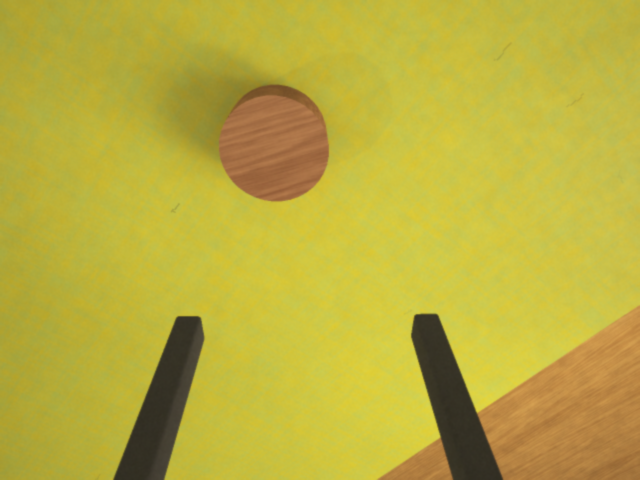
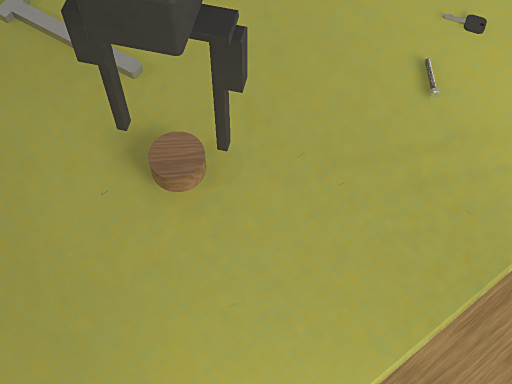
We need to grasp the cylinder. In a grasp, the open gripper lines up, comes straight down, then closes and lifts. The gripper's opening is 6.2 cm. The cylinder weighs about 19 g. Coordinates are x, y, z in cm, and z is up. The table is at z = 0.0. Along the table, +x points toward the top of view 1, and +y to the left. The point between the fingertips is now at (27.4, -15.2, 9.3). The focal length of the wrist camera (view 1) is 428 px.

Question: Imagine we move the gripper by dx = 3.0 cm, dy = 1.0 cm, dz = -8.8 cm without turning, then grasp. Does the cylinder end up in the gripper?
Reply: Yes.
